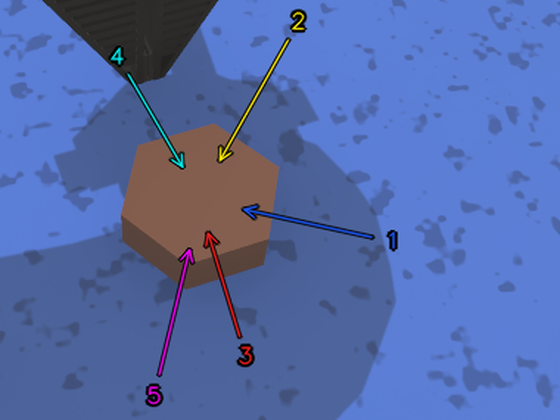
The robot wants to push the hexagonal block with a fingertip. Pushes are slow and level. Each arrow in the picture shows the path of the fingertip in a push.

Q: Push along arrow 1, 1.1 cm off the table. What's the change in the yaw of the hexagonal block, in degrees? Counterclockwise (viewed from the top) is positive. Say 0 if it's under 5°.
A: 0
